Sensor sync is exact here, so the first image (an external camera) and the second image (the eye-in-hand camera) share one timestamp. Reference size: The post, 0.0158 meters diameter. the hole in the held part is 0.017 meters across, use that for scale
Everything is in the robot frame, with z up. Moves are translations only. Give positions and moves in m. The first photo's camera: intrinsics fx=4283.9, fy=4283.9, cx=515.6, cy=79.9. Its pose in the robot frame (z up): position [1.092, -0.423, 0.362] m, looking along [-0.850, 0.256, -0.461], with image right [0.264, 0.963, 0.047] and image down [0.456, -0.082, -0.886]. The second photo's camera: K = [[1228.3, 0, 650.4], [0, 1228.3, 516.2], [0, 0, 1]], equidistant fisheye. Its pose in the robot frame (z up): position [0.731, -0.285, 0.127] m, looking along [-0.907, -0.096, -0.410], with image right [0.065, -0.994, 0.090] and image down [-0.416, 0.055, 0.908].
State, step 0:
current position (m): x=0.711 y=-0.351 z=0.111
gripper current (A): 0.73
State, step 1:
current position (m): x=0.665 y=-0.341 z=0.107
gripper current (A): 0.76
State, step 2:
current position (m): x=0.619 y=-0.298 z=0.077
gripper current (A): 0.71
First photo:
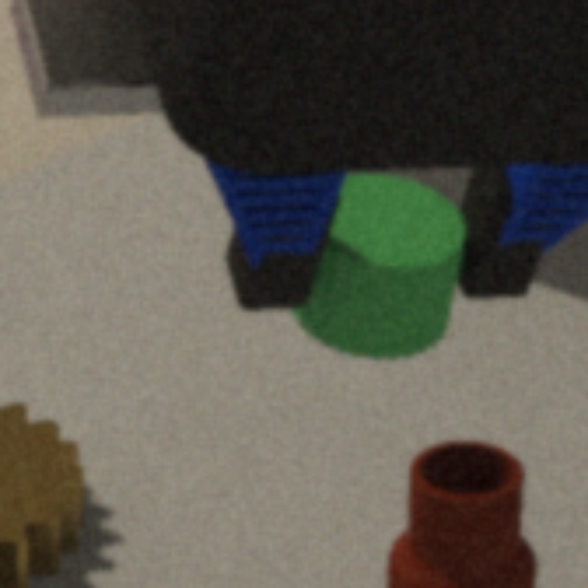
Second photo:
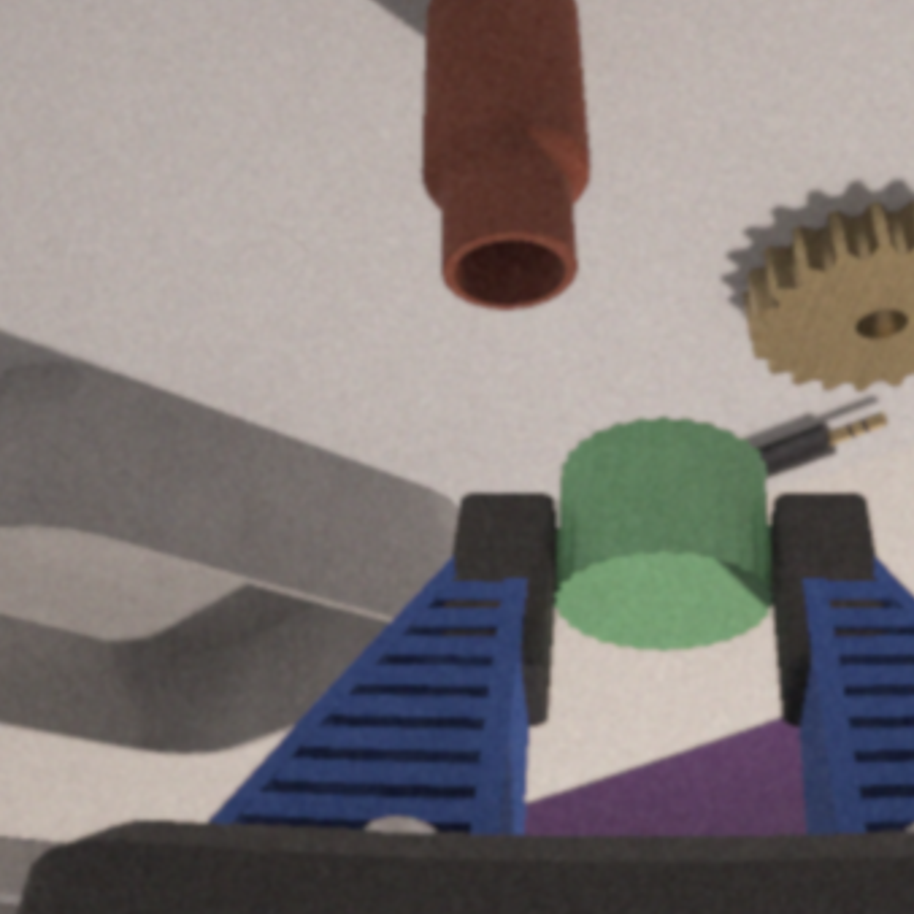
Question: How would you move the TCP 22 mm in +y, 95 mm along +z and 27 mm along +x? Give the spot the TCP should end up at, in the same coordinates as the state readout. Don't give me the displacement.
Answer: x=0.646 y=-0.276 z=0.172
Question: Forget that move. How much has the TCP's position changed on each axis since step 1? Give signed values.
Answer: x=-0.046 y=0.043 z=-0.030
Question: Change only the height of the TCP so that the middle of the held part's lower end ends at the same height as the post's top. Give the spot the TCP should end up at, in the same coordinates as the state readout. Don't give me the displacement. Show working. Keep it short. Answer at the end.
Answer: Now at x=0.619 y=-0.298 z=0.077
Move by x=0.000 y=0.000 z=-0.027
x: 0.619 + 0.000 = 0.619
y: -0.298 + 0.000 = -0.298
z: 0.077 - 0.027 = 0.050
Final answer: x=0.619 y=-0.298 z=0.050
